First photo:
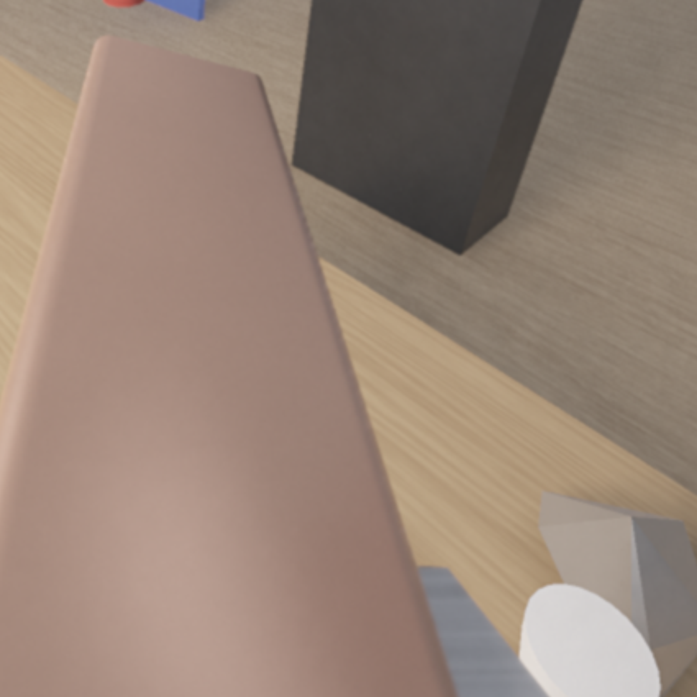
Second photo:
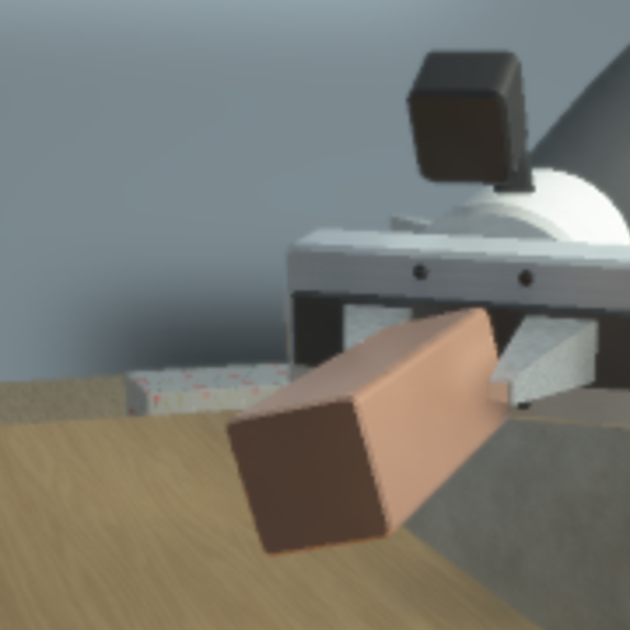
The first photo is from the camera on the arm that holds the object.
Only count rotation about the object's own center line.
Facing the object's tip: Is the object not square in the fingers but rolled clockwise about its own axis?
no

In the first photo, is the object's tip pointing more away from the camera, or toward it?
away

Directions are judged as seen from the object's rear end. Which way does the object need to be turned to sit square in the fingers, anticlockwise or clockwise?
anticlockwise

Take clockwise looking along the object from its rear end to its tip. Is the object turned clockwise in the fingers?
yes
